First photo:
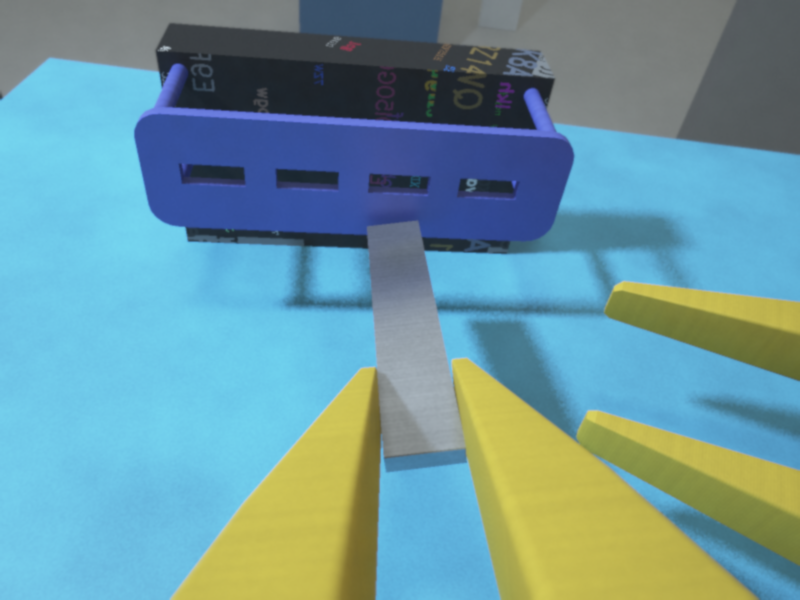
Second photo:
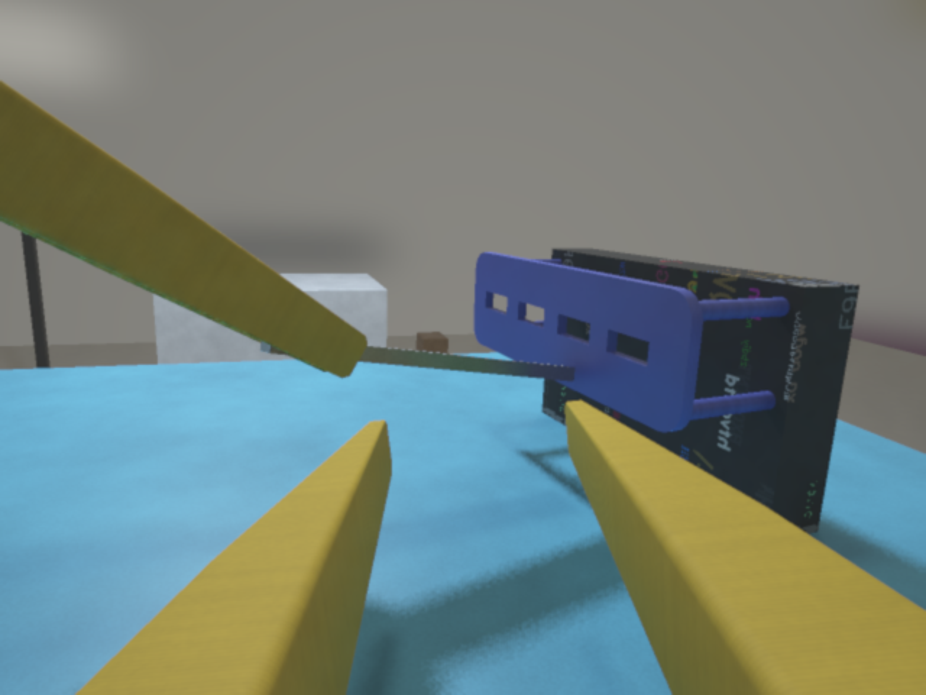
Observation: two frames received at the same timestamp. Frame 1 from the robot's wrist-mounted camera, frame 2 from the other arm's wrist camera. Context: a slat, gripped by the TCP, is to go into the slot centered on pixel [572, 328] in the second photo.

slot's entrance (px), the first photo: [399, 184]
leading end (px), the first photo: [393, 229]
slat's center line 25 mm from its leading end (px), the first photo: [399, 273]
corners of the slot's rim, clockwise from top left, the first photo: [369, 173], [430, 176], [428, 195], [367, 193]
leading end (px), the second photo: [560, 372]
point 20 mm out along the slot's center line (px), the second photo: [516, 332]
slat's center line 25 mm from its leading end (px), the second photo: [491, 365]
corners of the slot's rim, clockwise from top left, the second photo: [558, 313], [590, 323], [588, 345], [556, 333]
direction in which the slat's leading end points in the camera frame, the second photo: [0.89, 0.10, 0.44]
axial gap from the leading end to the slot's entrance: 3 mm
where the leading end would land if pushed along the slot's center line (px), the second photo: [568, 371]
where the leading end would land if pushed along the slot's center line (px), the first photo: [392, 223]
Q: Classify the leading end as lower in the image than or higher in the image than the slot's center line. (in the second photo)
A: lower
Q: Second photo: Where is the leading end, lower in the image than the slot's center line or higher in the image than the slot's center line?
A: lower
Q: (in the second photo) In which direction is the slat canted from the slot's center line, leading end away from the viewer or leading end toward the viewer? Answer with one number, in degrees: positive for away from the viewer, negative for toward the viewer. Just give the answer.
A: 3
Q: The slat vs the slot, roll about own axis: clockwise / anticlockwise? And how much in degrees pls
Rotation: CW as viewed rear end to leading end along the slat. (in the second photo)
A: 10° anticlockwise
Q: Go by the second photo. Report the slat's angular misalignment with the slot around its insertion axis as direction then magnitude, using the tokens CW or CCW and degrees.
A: CCW 10
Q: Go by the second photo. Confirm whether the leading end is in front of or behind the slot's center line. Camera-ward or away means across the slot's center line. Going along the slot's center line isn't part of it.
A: behind
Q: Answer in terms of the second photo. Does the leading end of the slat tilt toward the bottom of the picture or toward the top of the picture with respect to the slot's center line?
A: down
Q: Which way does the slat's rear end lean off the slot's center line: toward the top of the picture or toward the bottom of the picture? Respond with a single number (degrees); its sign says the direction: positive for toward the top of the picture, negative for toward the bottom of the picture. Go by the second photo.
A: 9
